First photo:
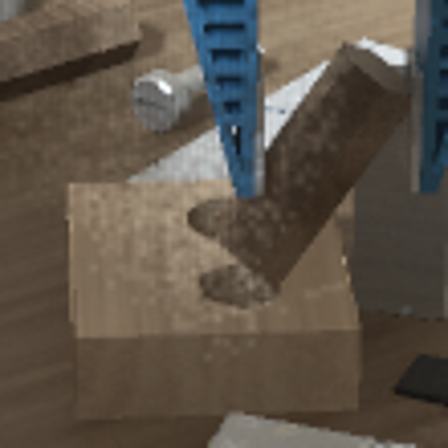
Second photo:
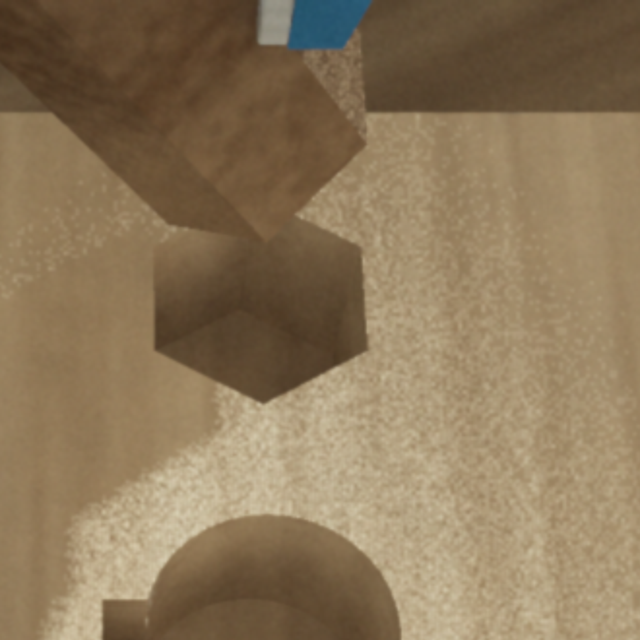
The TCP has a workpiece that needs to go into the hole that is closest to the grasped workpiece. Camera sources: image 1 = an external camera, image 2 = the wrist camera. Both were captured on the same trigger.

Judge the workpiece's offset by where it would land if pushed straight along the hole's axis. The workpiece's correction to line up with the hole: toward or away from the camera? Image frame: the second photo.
Toward
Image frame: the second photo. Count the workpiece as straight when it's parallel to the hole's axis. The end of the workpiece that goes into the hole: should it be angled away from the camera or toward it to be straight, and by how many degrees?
Toward the camera, 8.8°
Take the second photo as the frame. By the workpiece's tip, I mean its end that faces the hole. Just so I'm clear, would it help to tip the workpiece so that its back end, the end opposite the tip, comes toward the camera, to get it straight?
No
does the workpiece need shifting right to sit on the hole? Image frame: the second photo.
yes
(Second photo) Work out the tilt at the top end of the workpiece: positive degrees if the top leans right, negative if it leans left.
-32.7°
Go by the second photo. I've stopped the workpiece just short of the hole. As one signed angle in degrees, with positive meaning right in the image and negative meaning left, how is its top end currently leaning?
-32.7°
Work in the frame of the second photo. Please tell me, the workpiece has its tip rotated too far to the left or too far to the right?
Too far to the right.
